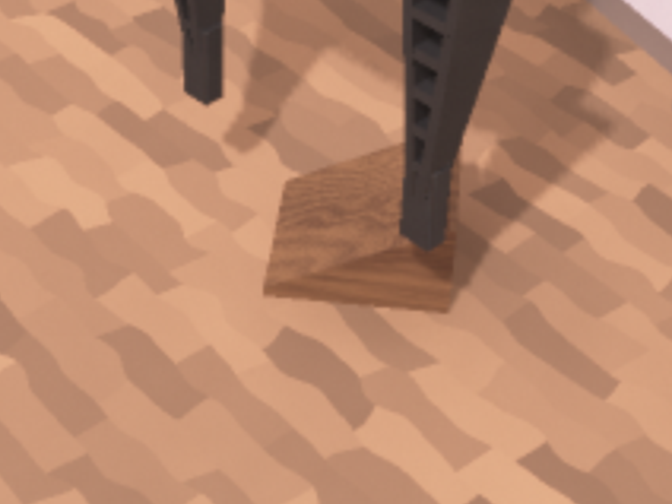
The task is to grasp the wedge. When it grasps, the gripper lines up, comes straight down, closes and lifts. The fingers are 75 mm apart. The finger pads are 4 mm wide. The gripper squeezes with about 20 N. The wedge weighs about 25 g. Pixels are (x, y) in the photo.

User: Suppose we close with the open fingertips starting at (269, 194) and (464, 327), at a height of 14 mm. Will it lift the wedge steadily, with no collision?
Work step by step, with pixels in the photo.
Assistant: Way in: clear.
The fingers overlap it by 6 mm from their tips.
They meet a corner or a slope.
That's too steep for friction to hold.
Answer: No
